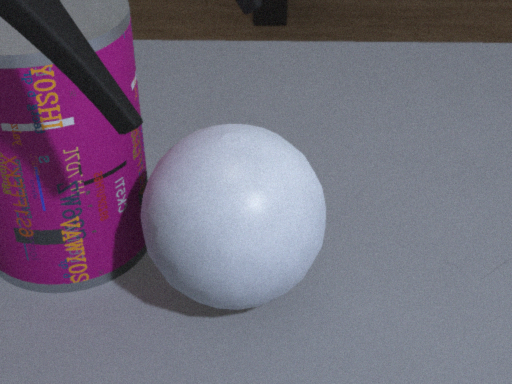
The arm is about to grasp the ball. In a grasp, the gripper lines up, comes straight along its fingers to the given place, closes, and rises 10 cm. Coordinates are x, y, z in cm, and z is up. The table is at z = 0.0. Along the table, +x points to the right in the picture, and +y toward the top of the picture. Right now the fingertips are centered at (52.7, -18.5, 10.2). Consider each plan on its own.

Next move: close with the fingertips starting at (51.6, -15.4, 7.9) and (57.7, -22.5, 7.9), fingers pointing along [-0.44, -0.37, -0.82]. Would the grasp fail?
Yes.

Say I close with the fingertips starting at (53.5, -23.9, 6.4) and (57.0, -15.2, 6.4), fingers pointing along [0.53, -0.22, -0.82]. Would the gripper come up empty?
Yes

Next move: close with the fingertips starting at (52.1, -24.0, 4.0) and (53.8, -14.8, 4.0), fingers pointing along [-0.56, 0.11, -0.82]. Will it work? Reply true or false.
true
